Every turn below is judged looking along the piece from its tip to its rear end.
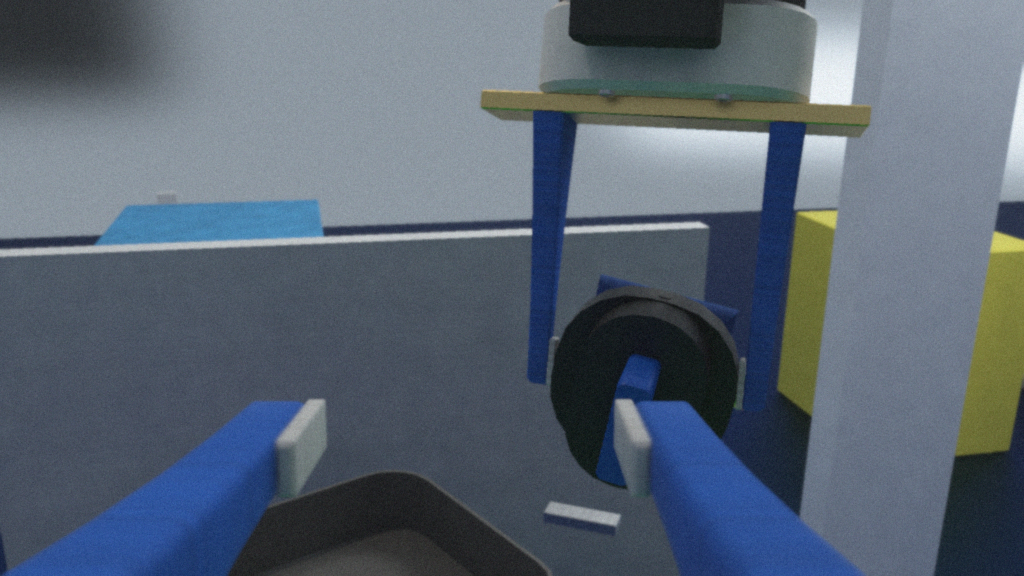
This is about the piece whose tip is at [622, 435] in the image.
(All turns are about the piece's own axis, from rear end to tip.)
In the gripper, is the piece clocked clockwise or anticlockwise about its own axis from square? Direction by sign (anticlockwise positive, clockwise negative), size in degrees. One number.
-10
